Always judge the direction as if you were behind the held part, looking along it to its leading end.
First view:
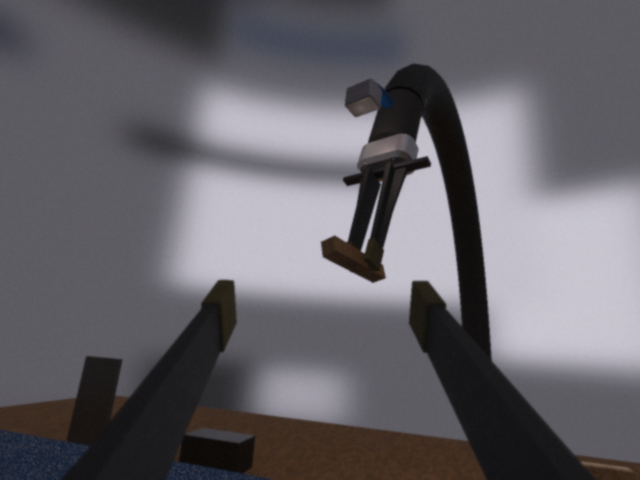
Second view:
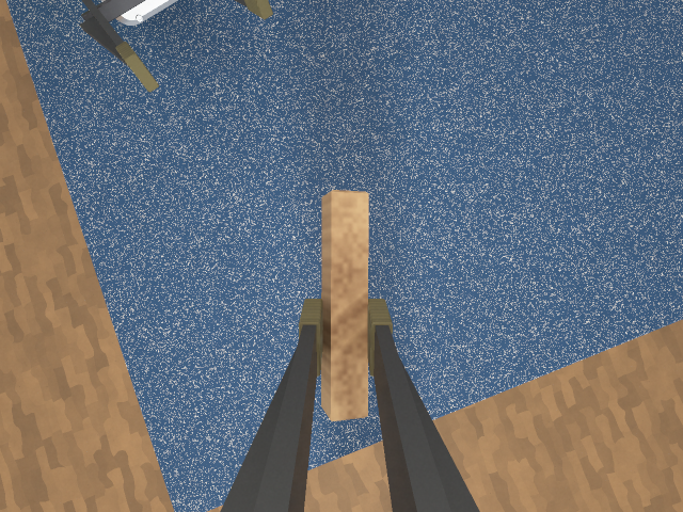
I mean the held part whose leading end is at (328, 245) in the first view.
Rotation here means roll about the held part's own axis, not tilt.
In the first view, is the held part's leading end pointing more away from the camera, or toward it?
Toward
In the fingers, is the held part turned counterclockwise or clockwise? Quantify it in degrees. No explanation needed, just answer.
16° clockwise
